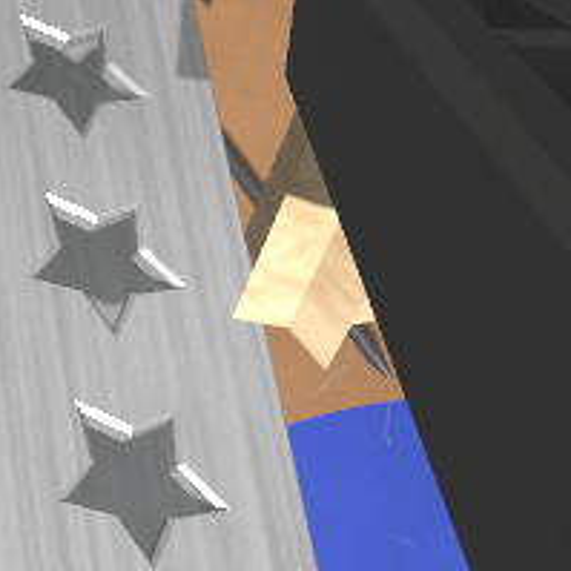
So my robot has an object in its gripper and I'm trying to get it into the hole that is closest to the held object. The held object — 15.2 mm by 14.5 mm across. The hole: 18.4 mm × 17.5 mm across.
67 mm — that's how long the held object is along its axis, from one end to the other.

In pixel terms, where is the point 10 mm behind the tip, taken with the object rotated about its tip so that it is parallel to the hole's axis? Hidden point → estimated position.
(347, 248)

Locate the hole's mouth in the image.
(139, 475)

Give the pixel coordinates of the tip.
(304, 297)

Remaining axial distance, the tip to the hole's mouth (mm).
49.8 mm

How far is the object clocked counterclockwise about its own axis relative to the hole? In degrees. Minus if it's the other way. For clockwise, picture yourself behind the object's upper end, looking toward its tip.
0

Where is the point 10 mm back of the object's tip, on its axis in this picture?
(330, 244)

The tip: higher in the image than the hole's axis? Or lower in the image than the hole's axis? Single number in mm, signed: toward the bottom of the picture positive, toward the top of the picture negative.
1.3

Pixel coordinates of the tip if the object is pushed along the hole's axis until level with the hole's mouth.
(137, 486)

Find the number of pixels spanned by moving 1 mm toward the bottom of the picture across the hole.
8.4

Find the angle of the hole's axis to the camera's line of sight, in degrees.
30°

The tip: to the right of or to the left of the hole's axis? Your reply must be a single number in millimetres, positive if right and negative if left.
-0.5

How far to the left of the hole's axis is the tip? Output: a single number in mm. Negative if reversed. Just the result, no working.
0.5
